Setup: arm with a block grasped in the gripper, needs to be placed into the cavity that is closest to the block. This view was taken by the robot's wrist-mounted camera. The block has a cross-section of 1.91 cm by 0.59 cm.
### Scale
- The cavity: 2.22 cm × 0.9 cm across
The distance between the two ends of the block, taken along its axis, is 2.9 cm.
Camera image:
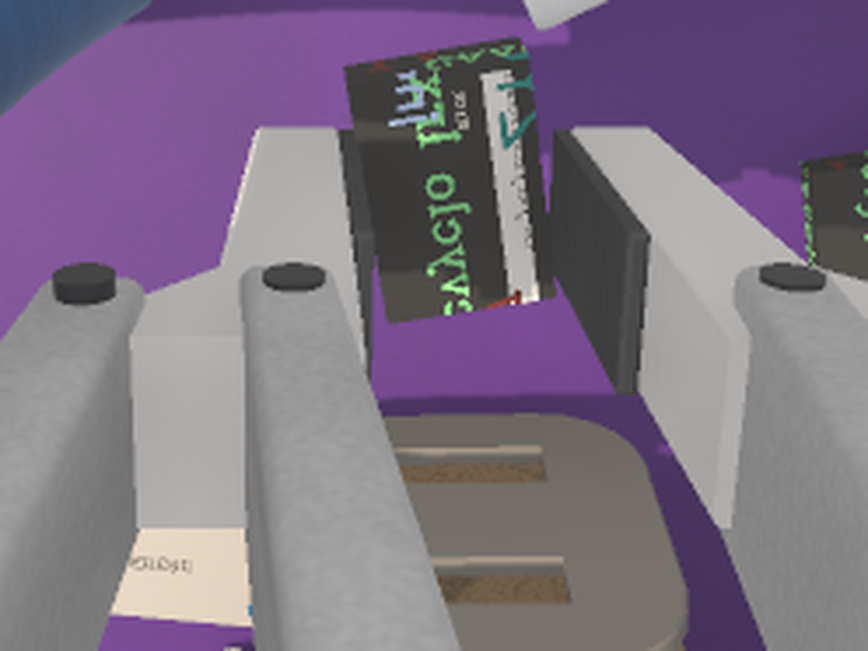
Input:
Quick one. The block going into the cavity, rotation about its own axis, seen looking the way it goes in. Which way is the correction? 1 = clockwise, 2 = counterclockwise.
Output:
1

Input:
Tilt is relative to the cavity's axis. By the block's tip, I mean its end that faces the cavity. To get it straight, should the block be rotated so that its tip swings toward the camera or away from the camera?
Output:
Toward the camera

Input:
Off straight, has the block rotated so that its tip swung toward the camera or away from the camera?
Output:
Away from the camera

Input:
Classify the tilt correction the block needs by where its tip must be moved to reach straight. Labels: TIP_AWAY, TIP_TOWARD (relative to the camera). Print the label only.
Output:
TIP_TOWARD

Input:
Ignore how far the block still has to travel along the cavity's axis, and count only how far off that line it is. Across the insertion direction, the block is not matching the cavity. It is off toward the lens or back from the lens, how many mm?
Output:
Back from the lens, 3 mm.

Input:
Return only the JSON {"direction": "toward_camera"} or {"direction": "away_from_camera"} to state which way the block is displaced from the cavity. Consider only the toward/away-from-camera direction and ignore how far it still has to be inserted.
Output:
{"direction": "away_from_camera"}

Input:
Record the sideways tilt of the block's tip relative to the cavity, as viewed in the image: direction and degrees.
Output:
Right, 6°

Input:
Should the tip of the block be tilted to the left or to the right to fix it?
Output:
The tip should be tilted to the left.

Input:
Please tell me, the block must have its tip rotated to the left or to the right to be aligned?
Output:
To the left.
